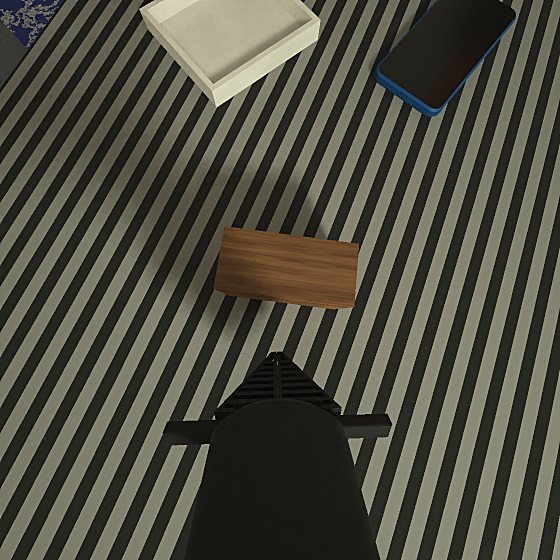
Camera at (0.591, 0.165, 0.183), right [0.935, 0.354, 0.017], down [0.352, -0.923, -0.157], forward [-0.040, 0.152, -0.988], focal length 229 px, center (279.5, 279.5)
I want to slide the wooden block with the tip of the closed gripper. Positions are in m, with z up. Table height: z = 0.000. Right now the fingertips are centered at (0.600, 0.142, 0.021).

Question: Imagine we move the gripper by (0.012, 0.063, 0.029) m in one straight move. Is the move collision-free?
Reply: No.
